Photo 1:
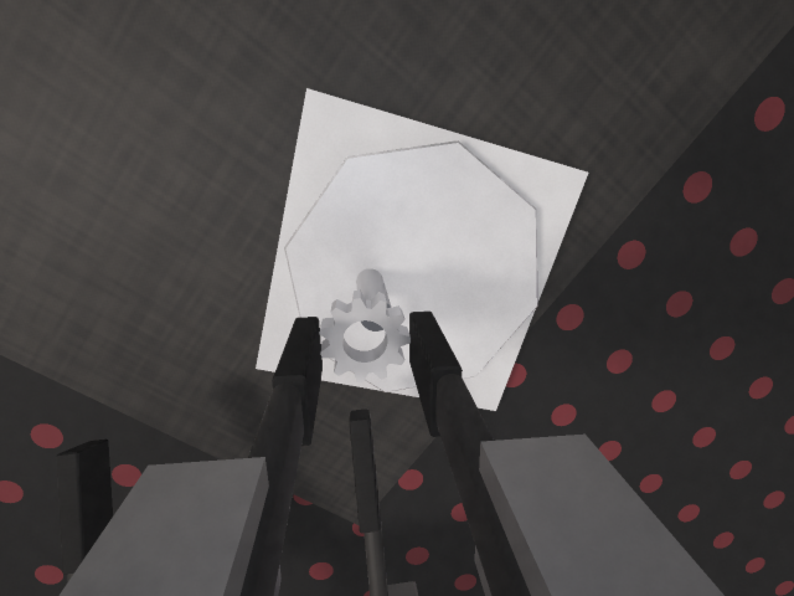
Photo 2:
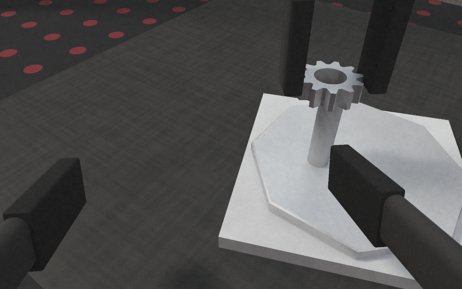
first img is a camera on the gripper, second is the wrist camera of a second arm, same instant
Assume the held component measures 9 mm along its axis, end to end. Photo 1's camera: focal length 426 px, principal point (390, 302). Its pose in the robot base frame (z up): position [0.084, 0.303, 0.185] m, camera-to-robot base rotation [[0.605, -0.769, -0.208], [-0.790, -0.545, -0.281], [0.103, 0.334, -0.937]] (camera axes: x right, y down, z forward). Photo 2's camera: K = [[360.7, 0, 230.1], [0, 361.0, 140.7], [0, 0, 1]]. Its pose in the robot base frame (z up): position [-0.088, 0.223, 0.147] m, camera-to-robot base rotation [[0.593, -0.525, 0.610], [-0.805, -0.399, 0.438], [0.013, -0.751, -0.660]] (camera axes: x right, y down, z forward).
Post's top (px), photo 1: (376, 315)
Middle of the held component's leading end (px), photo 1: (364, 331)
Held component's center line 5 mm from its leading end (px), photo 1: (364, 337)
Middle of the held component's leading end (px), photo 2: (327, 93)
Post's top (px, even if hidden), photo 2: (332, 97)
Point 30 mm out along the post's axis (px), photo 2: (348, 35)
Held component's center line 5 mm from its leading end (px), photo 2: (328, 83)
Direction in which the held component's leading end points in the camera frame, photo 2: [0.01, 0.77, 0.64]
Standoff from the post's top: 4.6 mm
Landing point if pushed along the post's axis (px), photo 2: (325, 102)
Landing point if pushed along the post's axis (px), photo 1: (363, 325)
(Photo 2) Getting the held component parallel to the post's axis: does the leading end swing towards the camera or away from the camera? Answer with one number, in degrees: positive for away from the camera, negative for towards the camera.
1
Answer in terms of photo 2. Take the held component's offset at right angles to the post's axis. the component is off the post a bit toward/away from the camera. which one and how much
toward, 4.6 mm
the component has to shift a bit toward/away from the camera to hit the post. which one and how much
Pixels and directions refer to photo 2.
away, 4.6 mm
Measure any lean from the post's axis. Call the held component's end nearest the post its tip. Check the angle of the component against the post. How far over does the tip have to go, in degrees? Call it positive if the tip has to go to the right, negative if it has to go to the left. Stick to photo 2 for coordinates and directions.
-2°
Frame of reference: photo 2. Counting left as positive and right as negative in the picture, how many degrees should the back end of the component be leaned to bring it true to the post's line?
-2°
